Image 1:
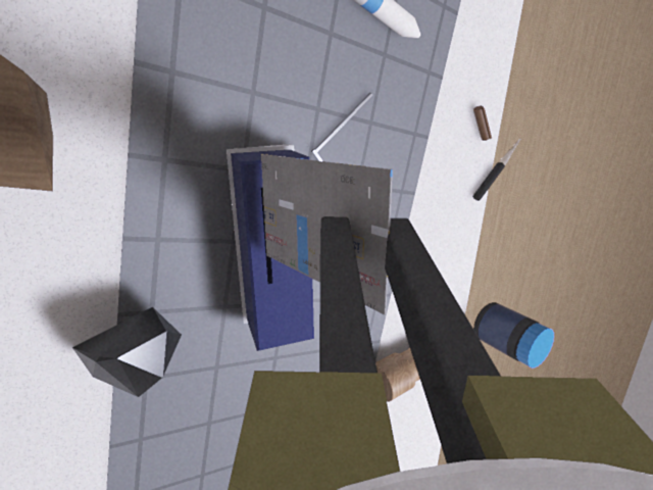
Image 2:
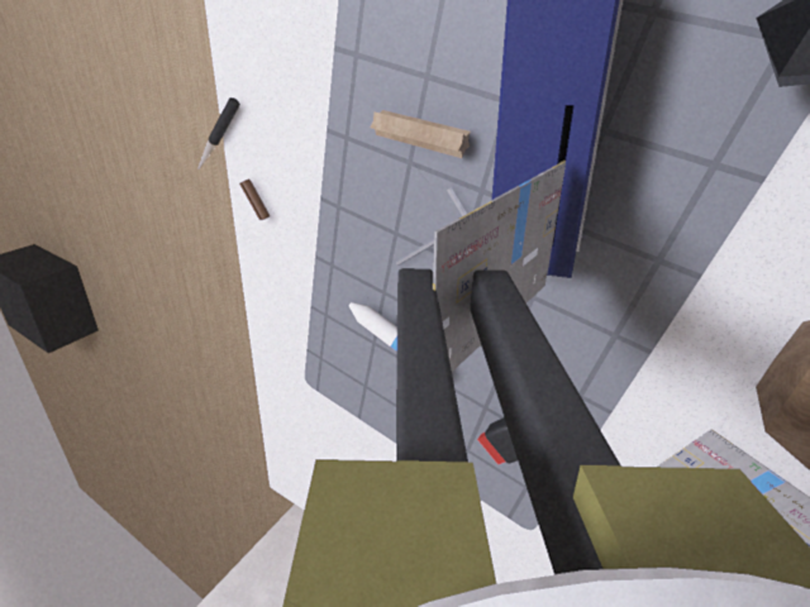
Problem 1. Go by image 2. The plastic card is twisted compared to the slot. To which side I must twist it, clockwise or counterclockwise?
Counterclockwise

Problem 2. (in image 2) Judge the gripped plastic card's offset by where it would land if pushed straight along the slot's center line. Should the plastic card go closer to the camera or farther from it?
Closer

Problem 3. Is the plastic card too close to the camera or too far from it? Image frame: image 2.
Too far

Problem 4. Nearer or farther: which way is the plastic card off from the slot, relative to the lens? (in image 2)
Farther

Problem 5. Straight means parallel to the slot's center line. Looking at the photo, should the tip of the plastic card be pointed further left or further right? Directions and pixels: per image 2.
It should be pointed further left.

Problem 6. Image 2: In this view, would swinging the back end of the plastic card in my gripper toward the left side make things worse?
Yes

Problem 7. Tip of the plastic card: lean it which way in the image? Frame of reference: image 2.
Left

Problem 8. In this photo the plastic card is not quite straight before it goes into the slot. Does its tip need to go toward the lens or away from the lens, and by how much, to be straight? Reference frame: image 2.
Away from the lens, 3°

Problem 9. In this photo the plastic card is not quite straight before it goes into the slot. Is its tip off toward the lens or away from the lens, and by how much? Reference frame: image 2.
Toward the lens, 3°

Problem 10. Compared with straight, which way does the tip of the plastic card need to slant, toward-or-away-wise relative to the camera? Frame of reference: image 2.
Away from the camera
